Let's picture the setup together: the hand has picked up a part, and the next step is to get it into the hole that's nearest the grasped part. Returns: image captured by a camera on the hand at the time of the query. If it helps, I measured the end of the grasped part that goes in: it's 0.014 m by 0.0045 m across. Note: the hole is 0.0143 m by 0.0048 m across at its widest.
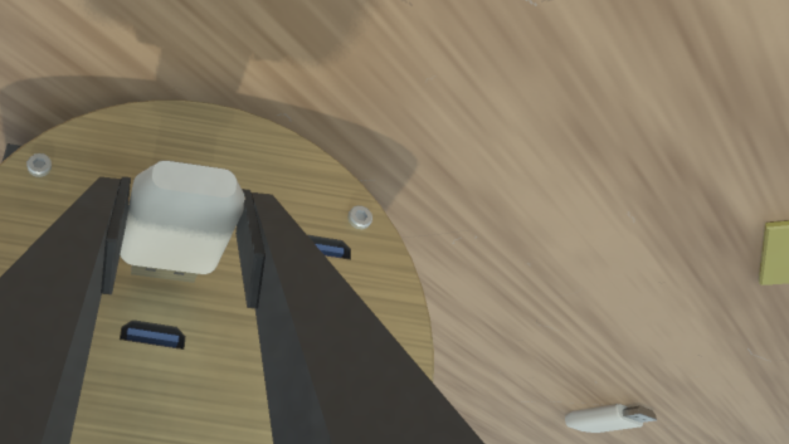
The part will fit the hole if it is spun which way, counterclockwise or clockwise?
clockwise
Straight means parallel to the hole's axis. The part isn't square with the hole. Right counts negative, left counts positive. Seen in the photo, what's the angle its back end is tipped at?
-2°
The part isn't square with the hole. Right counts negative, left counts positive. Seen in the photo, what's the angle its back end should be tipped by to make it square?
2°
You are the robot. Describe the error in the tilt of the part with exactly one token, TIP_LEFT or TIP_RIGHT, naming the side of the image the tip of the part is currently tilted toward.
TIP_LEFT
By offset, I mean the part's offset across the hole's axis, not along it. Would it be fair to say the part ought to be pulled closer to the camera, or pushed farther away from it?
pulled
